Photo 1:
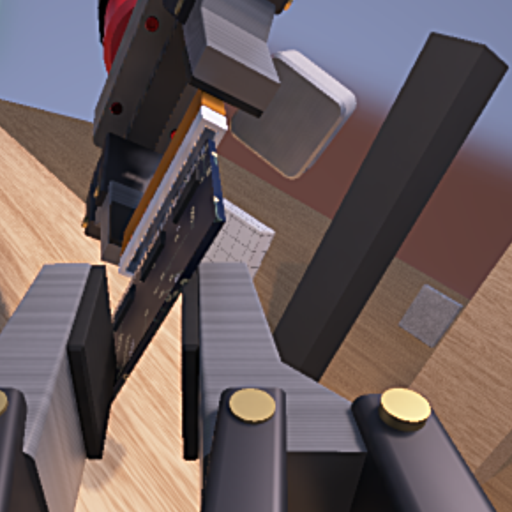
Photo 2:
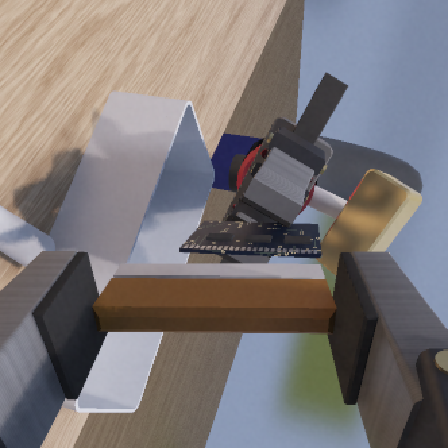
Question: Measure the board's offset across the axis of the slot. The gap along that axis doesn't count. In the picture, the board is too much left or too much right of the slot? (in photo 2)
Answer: Too much right

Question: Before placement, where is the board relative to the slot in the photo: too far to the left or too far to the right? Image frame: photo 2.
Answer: It's too far to the right.

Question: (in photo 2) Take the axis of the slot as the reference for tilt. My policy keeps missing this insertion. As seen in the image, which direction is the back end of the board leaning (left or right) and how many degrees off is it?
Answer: Right, 8 degrees

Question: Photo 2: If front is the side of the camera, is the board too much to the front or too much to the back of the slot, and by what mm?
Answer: Too much to the back, 4.3 mm.

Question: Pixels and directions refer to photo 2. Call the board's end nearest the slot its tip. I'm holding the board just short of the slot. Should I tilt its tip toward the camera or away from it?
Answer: Away from the camera.

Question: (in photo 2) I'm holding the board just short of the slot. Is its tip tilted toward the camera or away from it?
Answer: Toward the camera.
